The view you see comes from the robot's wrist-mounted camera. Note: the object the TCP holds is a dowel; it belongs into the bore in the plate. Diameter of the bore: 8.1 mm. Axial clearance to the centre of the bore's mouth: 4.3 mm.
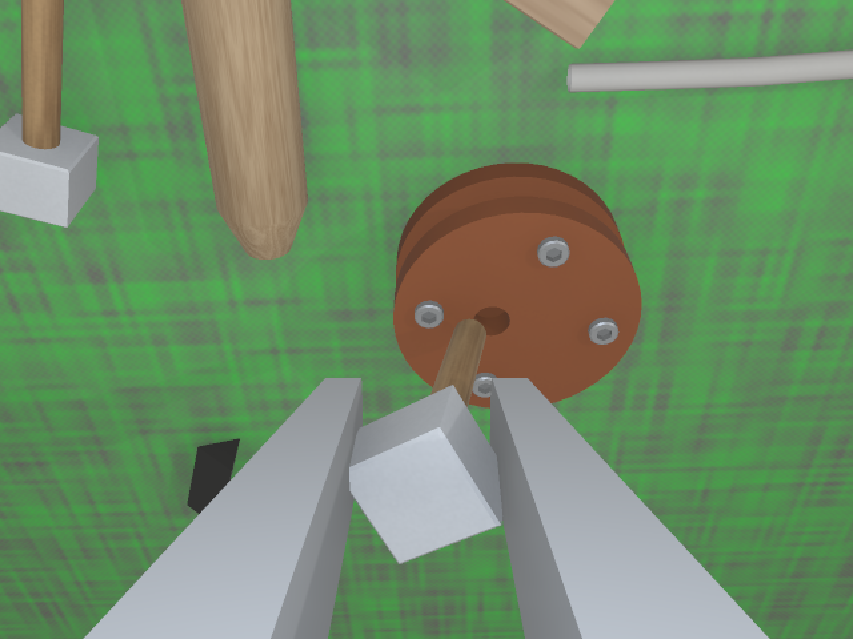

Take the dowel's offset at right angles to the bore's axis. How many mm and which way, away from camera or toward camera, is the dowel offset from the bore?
0.6 mm toward the camera.

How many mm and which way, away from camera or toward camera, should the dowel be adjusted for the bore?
0.6 mm away from the camera.

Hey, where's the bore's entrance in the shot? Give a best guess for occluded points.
[491, 321]

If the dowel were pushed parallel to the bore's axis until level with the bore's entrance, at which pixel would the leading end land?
[469, 321]

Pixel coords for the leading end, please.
[470, 333]

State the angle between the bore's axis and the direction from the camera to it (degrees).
38.0 degrees

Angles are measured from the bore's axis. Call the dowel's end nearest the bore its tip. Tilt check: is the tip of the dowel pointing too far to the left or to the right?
right

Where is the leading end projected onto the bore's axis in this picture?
[493, 333]

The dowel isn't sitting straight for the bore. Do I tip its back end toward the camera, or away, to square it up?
Away

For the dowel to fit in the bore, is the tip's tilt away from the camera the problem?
Yes
